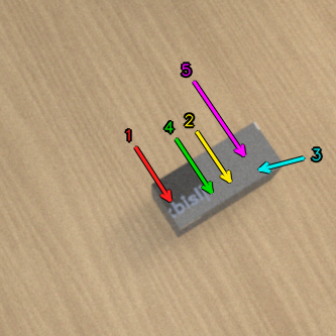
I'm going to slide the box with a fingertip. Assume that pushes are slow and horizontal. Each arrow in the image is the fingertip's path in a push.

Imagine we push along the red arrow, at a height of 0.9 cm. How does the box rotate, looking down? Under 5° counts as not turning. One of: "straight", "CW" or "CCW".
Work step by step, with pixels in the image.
The push goes from (136, 147) to (169, 200).
In the image, it goes mostly down.
The center of mass is at (214, 181).
The push's line passes left of the center of mass.
Pushing down, left of the center of mass, turns it counterclockwise.
Answer: CCW
